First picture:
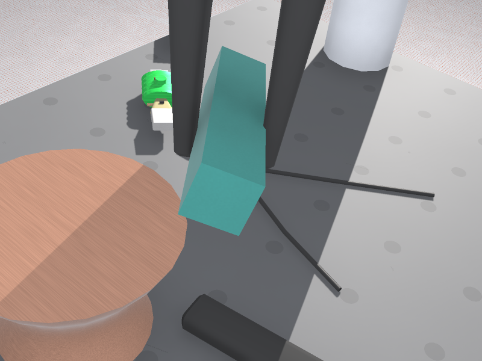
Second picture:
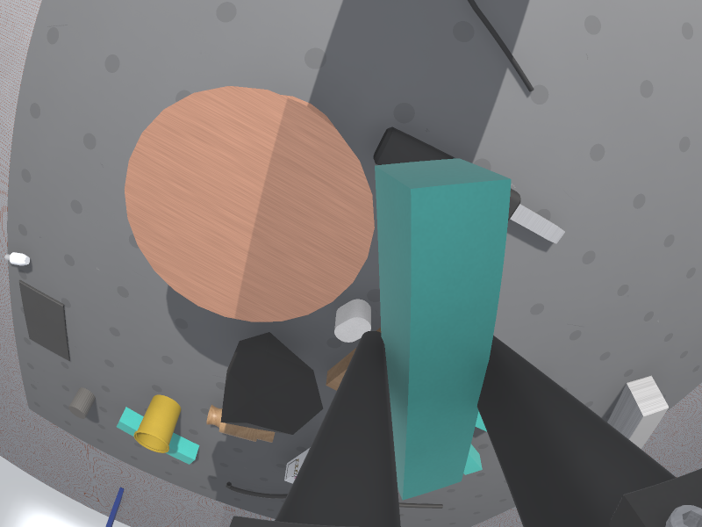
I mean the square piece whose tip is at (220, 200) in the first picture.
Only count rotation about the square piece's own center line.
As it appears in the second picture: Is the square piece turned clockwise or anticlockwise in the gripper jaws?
Anticlockwise
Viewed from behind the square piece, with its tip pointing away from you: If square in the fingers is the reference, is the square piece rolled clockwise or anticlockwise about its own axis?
Anticlockwise
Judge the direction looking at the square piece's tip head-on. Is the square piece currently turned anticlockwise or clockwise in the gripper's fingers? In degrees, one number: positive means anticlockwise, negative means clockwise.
-16
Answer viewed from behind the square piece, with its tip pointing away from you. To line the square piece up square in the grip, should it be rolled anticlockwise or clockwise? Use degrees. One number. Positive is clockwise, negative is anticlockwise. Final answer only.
16
